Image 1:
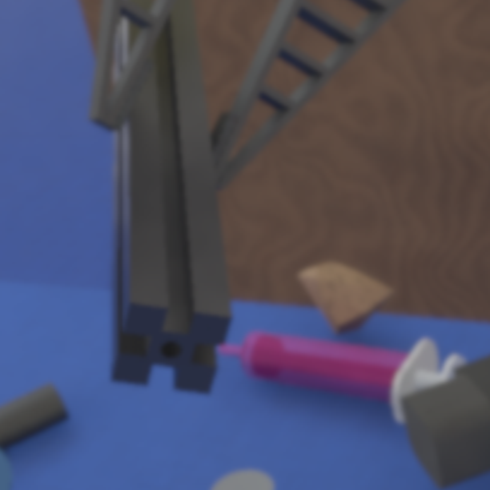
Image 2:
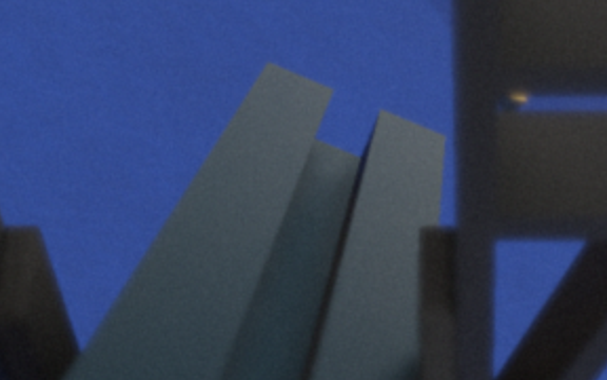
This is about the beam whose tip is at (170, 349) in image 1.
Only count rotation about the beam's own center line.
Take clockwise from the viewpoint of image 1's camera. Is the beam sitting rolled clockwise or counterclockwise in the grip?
Counterclockwise
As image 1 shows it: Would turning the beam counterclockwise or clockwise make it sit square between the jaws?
Clockwise
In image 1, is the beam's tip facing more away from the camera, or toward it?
Toward
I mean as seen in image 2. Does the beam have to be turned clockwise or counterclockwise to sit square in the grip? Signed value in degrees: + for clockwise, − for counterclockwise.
-23
